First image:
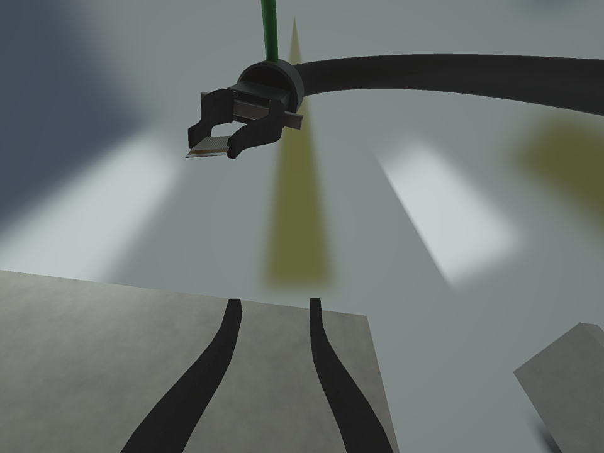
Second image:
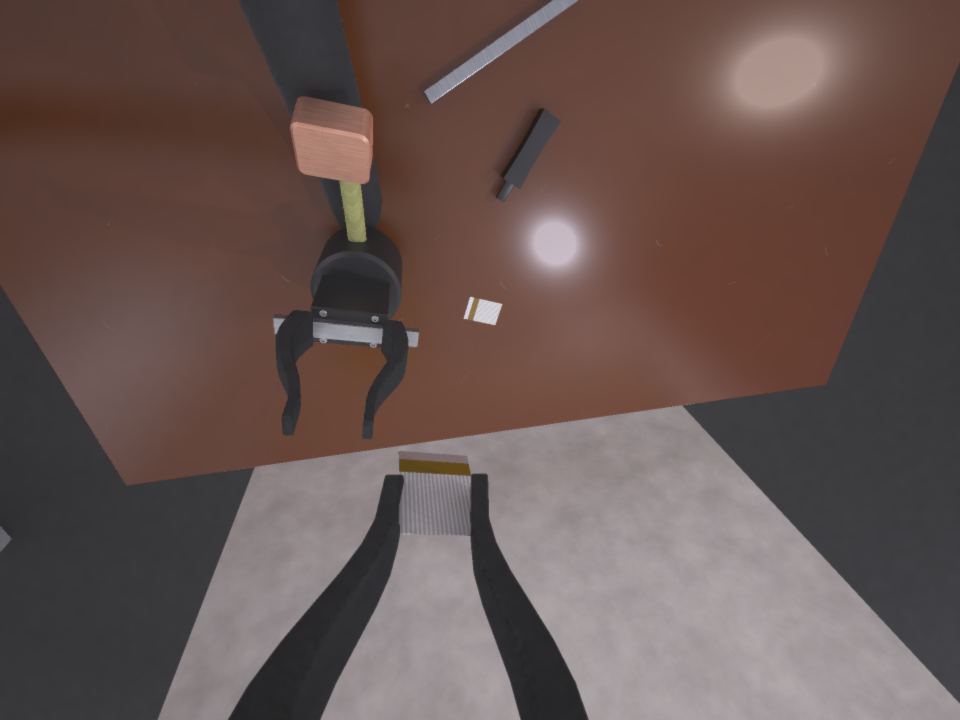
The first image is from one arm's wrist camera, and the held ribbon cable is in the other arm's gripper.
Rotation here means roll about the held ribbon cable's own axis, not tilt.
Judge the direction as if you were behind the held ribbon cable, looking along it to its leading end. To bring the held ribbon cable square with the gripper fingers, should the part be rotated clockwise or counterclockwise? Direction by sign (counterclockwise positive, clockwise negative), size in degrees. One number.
14.1

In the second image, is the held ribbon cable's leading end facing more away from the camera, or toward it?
Away
